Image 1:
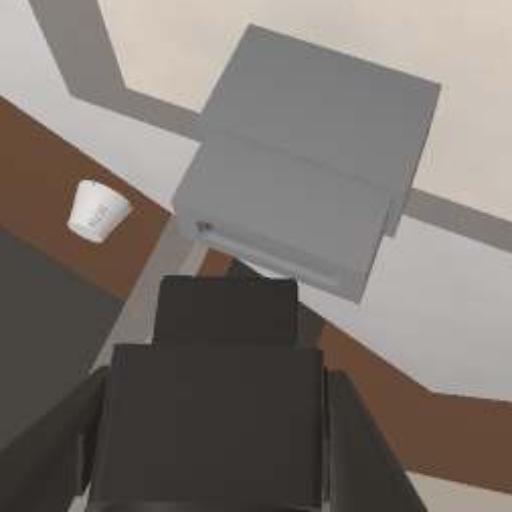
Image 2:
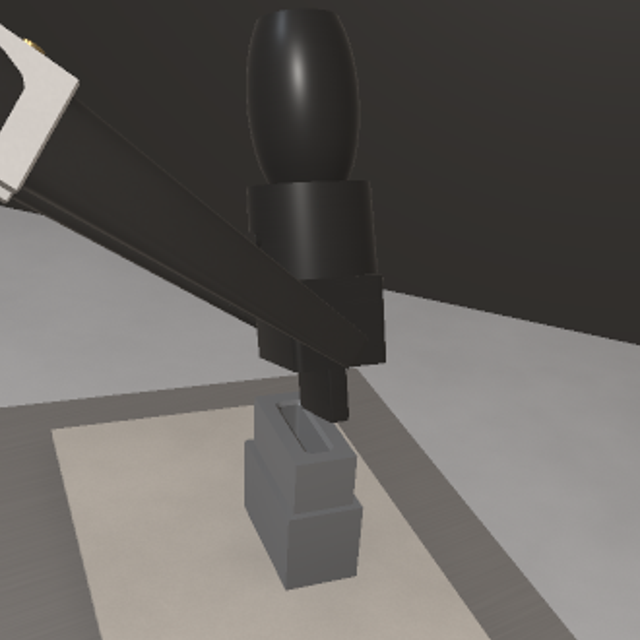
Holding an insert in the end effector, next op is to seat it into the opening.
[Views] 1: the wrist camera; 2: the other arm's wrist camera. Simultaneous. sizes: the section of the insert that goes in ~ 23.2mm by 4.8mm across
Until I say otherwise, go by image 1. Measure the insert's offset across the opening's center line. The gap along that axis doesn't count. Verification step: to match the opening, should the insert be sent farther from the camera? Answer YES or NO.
NO

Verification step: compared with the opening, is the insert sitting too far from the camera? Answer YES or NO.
YES

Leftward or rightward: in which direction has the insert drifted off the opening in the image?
Leftward

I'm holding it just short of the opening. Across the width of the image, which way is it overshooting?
To the left.

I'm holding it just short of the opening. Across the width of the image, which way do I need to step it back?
To the right.

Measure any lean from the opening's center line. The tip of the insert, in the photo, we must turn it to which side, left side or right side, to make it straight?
right
